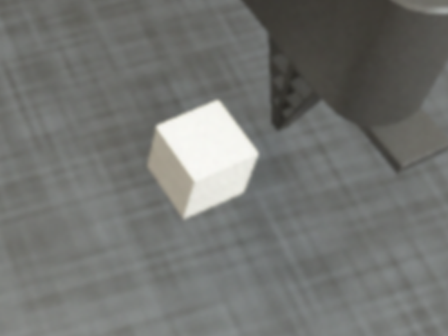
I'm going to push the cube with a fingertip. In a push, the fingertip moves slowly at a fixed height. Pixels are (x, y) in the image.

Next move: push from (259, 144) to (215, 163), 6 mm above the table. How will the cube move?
It slides along with almost no turn.
